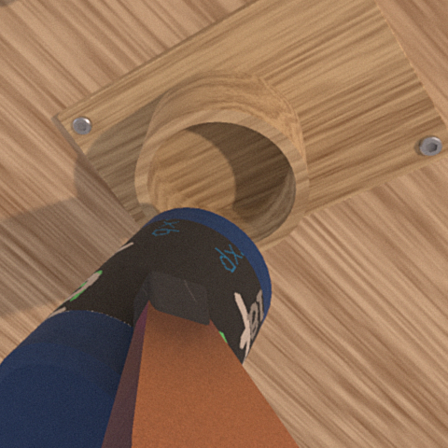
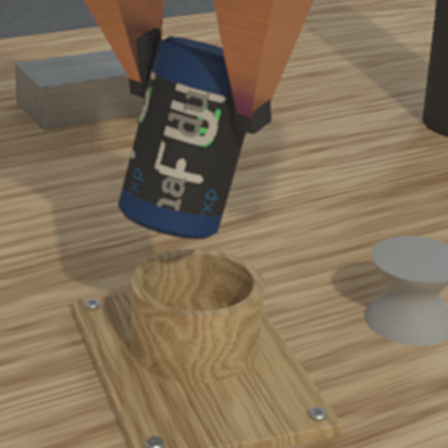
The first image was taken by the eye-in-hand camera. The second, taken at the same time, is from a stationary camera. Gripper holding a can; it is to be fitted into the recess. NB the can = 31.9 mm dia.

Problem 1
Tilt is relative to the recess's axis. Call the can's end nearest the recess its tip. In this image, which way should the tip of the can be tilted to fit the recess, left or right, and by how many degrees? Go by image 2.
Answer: Right, 13 degrees
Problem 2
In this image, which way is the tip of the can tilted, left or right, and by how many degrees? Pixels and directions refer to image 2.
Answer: Left, 13 degrees
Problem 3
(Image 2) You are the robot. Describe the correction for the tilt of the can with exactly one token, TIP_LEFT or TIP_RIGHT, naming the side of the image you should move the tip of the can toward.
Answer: TIP_RIGHT
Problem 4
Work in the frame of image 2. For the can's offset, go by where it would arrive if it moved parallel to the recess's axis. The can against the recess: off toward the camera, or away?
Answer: away
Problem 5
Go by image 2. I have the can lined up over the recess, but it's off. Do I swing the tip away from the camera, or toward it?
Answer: Away from the camera.
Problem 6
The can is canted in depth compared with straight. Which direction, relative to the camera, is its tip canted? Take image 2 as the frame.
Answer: Toward the camera
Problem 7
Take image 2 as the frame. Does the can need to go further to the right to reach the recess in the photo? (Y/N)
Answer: Y
